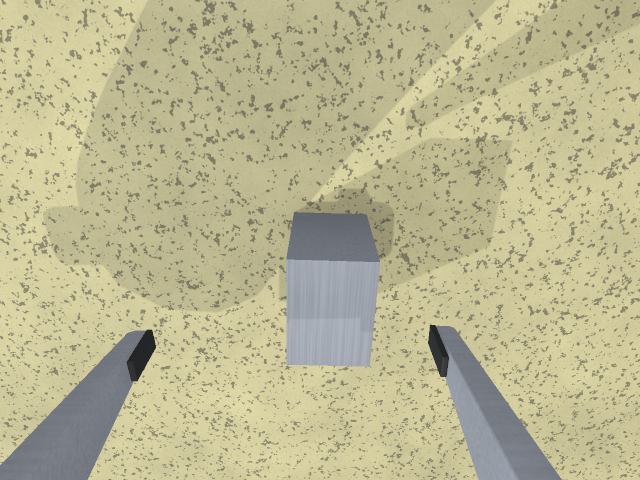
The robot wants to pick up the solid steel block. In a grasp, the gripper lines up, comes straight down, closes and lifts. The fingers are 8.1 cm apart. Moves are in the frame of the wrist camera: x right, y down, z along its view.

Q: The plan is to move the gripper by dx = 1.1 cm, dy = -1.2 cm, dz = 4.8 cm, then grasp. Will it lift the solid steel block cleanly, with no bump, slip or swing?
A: Yes.

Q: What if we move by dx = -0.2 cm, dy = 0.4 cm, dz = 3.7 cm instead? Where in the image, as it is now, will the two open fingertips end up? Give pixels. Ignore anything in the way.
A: (186, 325) and (397, 322)

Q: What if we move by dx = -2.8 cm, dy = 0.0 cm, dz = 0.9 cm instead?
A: (77, 331) and (332, 327)
